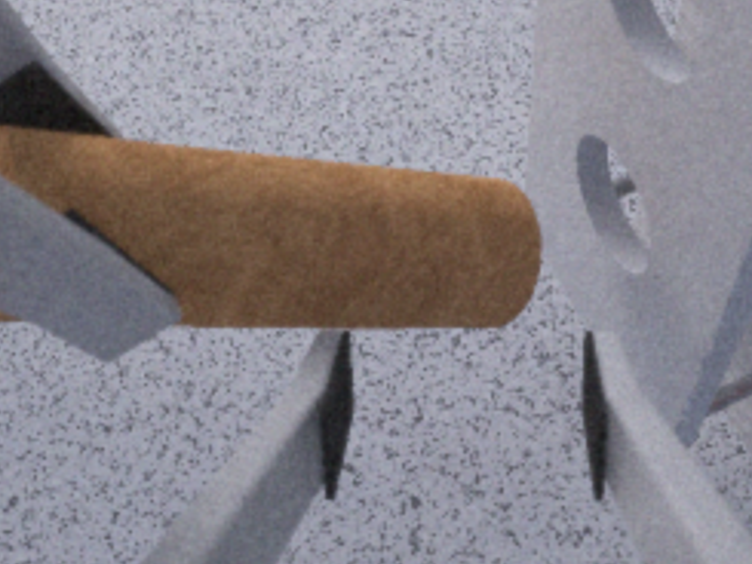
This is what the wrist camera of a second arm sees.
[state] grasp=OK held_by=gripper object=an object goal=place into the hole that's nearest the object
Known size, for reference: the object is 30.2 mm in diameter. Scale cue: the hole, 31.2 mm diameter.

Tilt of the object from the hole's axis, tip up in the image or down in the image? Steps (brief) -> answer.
Tip at (491, 252)
50 mm back along its center line: (270, 241)
If it were straight, that would be at (257, 343)
The difference has a component of 85.4 px up in the image
At about 5.44 px/mm, that's 85.4 / 5.44 = 15.7 mm
Its tail end leans asin(15.7 / 50) = 18° that way, so its tip points down in the image
Answer: down

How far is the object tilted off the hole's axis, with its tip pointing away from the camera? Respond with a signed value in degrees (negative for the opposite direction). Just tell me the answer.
28

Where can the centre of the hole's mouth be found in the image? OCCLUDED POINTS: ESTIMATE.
(611, 204)

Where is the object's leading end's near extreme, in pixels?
(541, 246)

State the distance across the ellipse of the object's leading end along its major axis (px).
149

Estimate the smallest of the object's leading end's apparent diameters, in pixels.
95

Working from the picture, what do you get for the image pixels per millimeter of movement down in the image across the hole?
4.8

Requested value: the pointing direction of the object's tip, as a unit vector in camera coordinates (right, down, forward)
[0.78, 0.10, 0.62]

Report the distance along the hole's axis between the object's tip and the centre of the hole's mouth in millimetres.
28.0 mm

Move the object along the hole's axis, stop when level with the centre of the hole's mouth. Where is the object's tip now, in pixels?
(612, 204)
